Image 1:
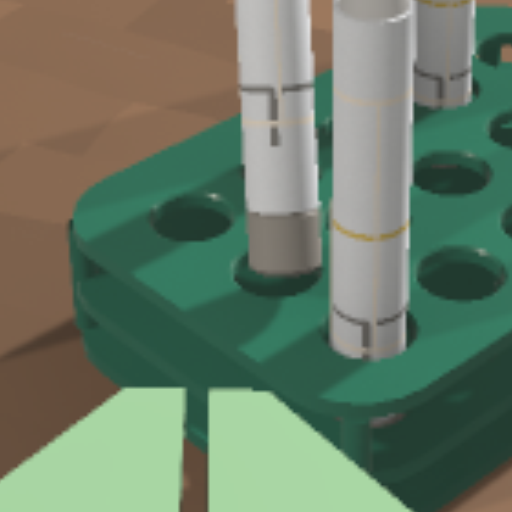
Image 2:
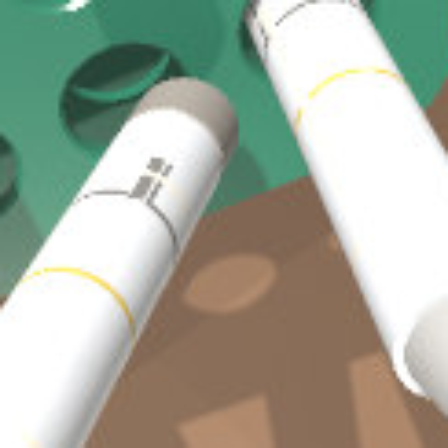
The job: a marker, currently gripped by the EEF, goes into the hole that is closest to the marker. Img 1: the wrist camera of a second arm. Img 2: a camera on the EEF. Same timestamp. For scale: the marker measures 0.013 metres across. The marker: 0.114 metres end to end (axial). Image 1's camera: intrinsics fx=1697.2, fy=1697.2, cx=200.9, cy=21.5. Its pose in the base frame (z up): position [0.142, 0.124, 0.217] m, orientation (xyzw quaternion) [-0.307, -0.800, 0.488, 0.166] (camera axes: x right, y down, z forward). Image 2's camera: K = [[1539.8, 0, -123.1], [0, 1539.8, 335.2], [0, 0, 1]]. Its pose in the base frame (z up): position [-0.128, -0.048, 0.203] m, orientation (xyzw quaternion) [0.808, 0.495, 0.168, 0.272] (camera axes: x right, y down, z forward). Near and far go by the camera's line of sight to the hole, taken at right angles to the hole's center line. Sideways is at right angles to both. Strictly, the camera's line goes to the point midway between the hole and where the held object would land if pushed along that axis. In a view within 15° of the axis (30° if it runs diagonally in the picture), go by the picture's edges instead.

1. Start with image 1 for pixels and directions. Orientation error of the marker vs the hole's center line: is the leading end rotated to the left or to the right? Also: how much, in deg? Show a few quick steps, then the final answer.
Leading end at (286, 269)
30 mm back along its center line: (277, 102)
If it were straight, that would be at (284, 125)
The difference has a component of 6.4 px to the left
At about 5.78 px/mm, that's 6.4 / 5.78 = 1.1 mm
Its tail end leans asin(1.1 / 30) = 2° that way, so its leading end points to the right
So: Right, 2 degrees

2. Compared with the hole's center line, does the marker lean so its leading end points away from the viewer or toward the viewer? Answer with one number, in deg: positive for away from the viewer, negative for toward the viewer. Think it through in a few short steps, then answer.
If it were straight, the marker would be seen about 54° from end-on
It's seen about 77° from end-on
Its tail end leans 77 - 54 = 23° away from the viewer, so its leading end points toward the viewer
So: -23

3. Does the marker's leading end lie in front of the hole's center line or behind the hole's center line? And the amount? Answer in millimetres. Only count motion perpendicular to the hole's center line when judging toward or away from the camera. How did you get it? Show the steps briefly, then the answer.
Image 1: leading end at (286, 269), hole at (276, 269)
Image 2: leading end at (188, 124), hole at (127, 104)
Let g be the gap along the axis, d the offset away from image 1's camera, and s the offset to the right in image 1
s ≈ 1.8 mm
In image 1 it looks 0.0 mm out along the axis: 0.81 g + 0.59 d = 0.0
In image 2 it looks 4.4 mm out along the axis: 0.5 g - 0.49 d - 0.71 s = 4.4
Solving: g = 4.8 mm, d = -6.6 mm
So: In front, 6.6 mm

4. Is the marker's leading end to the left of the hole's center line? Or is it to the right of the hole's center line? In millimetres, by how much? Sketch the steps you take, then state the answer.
Leading end at (286, 269), hole at (276, 269)
Gap along the axis ≈ 4.9 mm
Pushed straight in, it lands at (286, 291)
Its miss has a component of 9.9 px to the right
Scale that way ≈ 5.52 px/mm
Offset = 9.9 / 5.52 = 1.8 mm
So: Right, 1.8 mm
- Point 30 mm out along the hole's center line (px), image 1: (273, 129)
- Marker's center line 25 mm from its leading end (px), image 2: (135, 213)
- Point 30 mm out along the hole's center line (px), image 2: (162, 236)
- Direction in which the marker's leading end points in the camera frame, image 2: [0.39, -0.50, 0.77]
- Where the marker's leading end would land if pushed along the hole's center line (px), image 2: (181, 105)

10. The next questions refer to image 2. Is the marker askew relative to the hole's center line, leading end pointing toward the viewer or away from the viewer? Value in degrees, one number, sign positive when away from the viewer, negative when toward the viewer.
12

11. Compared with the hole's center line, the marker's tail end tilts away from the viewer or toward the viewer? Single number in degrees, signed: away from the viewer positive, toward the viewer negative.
-12
